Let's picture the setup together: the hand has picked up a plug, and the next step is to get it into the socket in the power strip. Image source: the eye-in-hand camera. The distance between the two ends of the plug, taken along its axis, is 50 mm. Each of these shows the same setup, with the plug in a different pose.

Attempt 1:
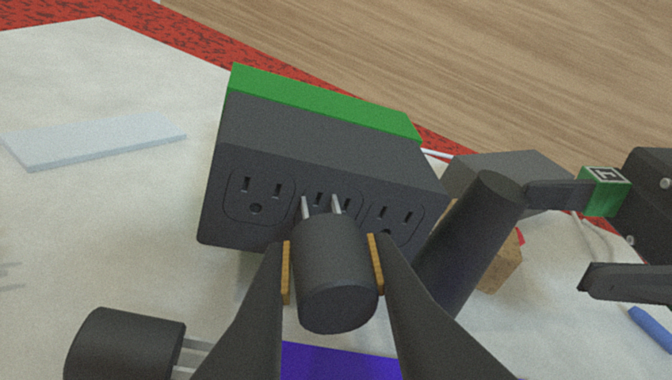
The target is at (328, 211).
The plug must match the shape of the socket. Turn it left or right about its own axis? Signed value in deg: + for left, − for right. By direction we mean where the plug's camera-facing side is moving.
-17

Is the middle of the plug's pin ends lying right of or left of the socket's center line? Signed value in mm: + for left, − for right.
4.2

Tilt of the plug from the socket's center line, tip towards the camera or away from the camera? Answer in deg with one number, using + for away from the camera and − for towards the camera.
-3

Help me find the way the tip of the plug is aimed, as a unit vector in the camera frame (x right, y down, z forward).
[-0.17, -0.62, 0.77]

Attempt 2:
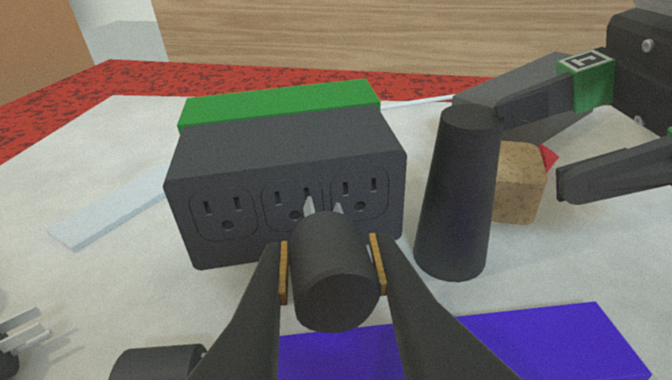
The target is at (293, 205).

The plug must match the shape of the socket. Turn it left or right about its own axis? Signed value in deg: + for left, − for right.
24

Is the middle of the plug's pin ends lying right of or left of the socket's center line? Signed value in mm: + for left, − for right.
-9.5

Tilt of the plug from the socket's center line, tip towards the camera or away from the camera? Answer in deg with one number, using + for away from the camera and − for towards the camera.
3

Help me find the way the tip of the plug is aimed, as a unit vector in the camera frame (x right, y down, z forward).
[-0.18, -0.52, 0.84]

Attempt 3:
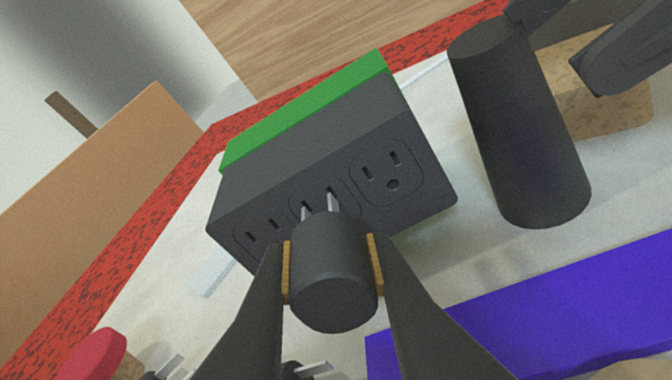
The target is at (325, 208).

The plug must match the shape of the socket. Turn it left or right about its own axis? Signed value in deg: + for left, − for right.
0

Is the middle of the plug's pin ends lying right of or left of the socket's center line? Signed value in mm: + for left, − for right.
-0.1

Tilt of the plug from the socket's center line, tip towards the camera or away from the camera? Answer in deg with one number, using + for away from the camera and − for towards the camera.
0

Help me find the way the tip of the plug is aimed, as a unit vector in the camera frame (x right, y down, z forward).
[-0.07, -0.55, 0.83]

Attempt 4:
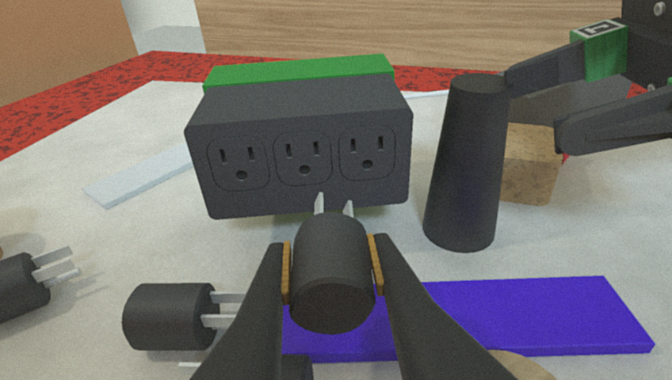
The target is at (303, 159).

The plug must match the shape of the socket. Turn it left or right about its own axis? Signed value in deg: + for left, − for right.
24

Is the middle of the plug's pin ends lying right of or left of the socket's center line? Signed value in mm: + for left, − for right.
-10.0

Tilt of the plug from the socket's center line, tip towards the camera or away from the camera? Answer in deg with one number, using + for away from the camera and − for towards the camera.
-3

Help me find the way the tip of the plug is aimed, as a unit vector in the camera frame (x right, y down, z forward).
[-0.04, -0.60, 0.80]

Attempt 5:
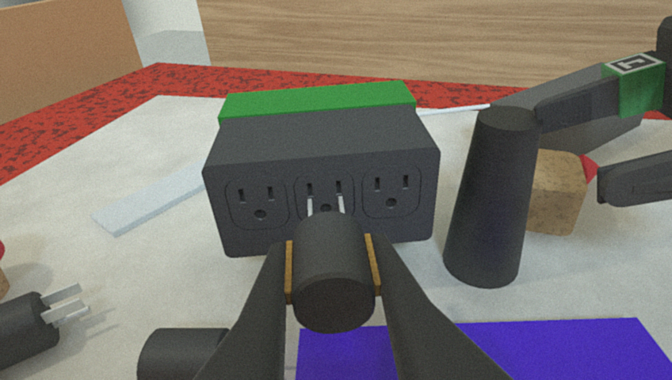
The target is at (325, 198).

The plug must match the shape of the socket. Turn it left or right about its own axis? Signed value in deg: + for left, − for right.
0

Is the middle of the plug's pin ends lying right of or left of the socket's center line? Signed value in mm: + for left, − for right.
0.0

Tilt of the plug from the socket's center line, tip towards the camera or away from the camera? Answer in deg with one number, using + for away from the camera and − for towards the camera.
0

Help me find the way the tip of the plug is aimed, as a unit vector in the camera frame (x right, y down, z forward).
[-0.07, -0.55, 0.83]

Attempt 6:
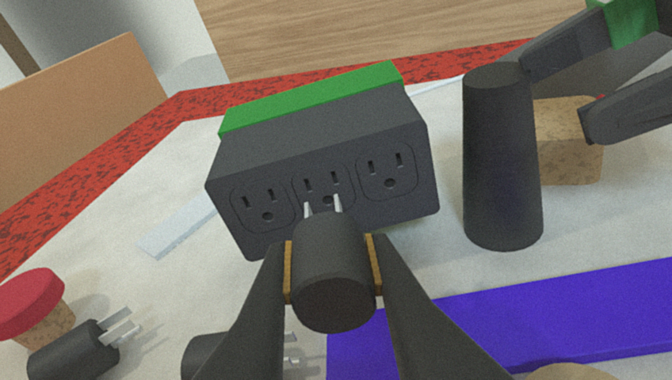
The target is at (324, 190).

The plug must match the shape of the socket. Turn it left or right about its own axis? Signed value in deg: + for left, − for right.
0

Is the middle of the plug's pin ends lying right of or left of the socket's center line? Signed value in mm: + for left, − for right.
0.0

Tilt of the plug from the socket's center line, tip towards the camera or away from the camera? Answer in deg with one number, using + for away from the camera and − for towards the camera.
0

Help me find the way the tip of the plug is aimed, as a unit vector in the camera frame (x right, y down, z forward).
[-0.07, -0.55, 0.83]

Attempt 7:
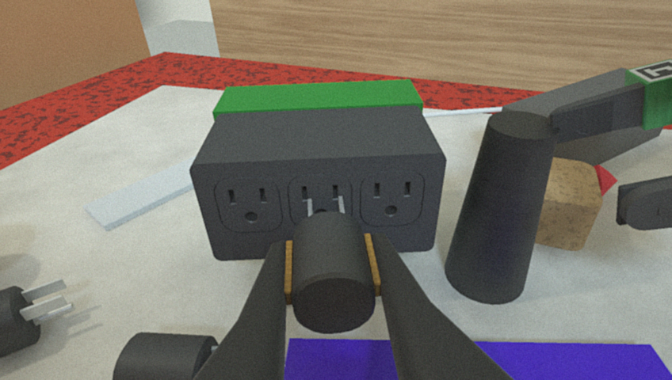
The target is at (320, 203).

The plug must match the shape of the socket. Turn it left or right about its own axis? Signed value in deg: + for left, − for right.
-1

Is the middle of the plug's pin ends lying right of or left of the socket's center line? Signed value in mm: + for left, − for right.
-2.4

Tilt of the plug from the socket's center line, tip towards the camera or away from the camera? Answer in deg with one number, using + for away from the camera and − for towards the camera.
1

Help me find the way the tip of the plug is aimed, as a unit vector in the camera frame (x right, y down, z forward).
[-0.07, -0.55, 0.83]

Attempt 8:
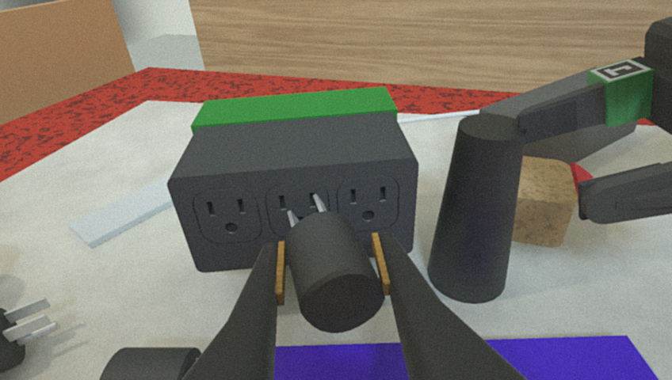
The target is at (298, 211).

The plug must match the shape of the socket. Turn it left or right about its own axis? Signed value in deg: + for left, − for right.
-26

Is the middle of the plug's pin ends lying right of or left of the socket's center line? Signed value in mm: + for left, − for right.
-5.5

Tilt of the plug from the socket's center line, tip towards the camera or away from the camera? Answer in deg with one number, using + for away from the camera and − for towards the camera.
1

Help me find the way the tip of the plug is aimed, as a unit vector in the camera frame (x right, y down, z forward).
[-0.26, -0.53, 0.81]
